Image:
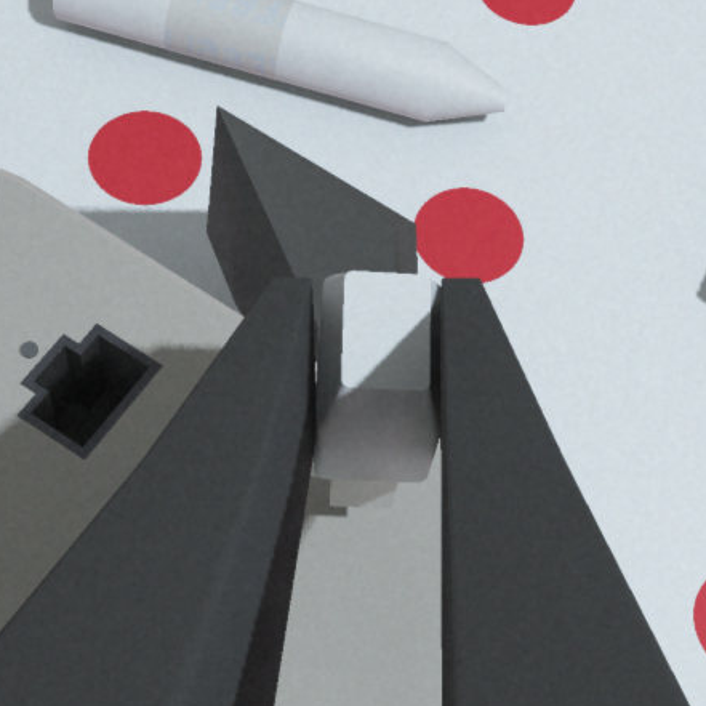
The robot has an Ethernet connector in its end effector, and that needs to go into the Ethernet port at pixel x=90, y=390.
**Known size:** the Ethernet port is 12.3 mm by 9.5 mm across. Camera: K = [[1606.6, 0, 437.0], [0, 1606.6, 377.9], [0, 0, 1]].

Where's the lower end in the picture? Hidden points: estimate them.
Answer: [361, 457]

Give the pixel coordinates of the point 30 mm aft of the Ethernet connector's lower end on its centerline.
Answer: [384, 341]

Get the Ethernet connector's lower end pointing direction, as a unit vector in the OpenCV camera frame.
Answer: [-0.11, 0.40, 0.91]

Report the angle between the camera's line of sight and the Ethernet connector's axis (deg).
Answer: 21°

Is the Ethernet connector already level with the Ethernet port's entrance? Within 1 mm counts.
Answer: no

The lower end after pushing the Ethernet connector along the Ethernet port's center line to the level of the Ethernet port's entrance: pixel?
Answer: [355, 486]

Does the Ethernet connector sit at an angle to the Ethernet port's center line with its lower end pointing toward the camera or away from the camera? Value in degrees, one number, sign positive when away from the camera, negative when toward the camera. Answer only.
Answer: 3

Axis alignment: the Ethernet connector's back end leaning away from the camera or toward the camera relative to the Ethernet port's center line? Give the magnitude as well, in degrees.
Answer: toward, 3°

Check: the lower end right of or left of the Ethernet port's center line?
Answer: right

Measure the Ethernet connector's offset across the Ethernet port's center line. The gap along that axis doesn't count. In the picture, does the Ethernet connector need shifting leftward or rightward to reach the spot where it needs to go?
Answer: It needs shifting leftward.

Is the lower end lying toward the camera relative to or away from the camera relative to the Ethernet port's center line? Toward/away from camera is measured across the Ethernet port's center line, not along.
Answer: toward

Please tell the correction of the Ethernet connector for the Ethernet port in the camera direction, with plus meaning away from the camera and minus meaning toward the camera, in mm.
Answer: +11.9 mm

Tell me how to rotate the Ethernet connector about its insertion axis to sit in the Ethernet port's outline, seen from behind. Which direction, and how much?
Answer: Clockwise, 32 degrees

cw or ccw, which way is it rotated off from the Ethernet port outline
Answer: ccw
